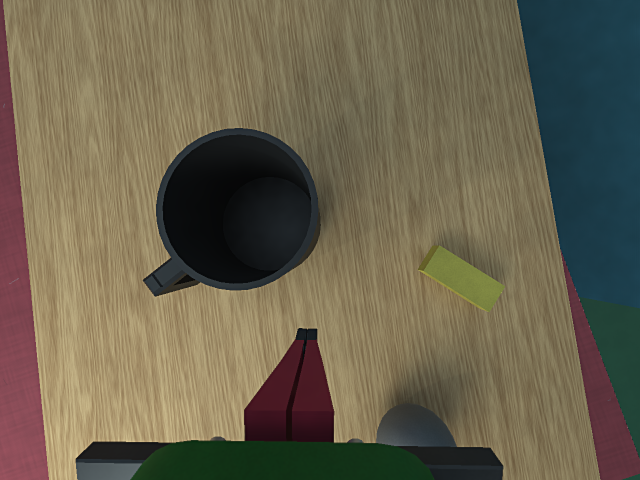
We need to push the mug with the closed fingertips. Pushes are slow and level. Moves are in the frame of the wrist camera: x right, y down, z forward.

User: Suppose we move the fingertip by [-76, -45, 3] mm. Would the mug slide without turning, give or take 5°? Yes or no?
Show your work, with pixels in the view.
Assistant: The push goes from [307, 345] to [174, 263].
In the view, it goes mostly left.
The center of mass is at [253, 224]. Projected to the push's height, it's at [237, 218].
The push's line passes below the center of mass.
Pushing left, below the center of mass, turns it clockwise.
Answer: No
